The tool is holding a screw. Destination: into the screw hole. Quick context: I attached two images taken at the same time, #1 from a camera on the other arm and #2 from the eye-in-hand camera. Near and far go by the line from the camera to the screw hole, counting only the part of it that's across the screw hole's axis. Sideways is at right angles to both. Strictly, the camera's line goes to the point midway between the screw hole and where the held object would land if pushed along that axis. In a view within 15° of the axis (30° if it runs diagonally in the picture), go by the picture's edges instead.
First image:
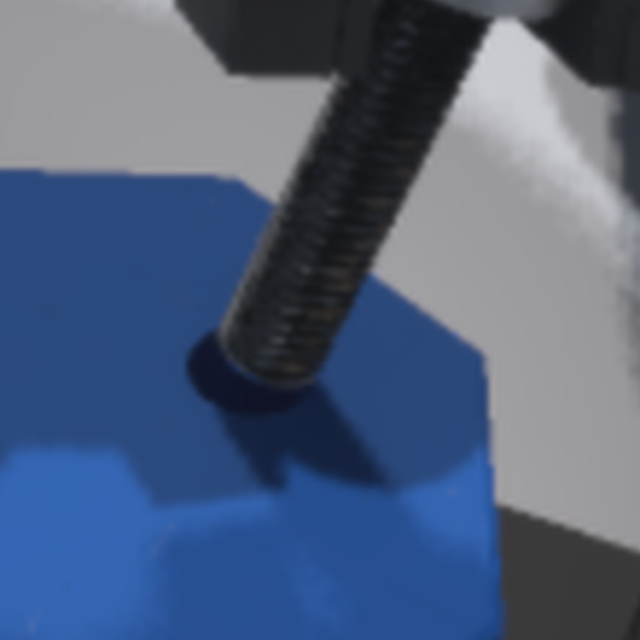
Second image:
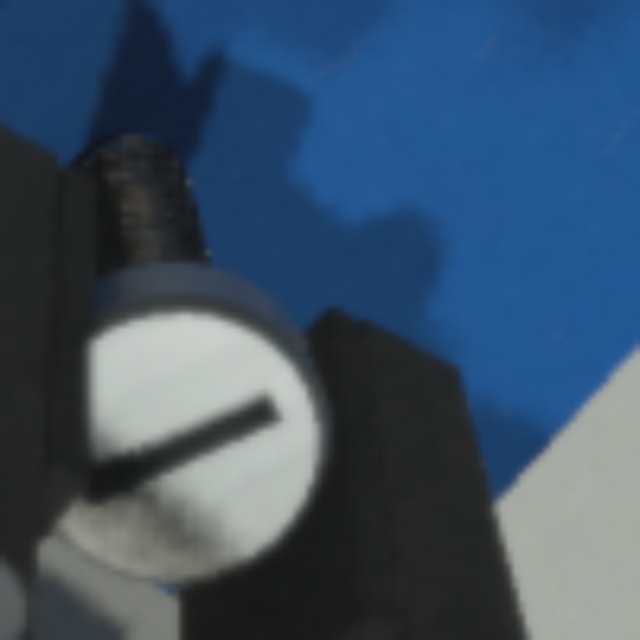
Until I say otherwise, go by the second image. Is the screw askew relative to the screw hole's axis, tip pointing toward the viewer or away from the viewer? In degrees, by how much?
Away, 17 deg
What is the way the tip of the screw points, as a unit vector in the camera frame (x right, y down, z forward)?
[-0.05, -0.22, 0.97]
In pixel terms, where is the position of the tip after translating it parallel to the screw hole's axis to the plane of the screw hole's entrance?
(119, 177)
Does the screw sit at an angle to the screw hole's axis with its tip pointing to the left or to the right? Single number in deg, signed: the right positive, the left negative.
9
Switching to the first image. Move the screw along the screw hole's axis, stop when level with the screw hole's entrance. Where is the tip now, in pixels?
(266, 377)
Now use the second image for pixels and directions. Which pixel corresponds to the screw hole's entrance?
(120, 195)
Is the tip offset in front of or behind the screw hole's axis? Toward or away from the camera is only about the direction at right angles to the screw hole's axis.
In front
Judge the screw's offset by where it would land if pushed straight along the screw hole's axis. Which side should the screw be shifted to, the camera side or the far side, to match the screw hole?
The far side, 1 mm.
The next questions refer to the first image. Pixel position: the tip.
(267, 353)
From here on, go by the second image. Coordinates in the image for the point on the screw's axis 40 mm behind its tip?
(175, 436)
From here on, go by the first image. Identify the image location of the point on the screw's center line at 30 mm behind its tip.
(428, 20)
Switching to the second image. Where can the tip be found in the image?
(132, 192)
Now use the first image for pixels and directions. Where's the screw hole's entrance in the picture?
(252, 367)
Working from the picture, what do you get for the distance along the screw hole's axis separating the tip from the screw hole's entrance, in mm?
2 mm
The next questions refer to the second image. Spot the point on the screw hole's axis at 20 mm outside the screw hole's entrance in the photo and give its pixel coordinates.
(234, 333)
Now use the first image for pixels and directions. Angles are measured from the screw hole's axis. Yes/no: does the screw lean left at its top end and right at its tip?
no
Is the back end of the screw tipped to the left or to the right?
right
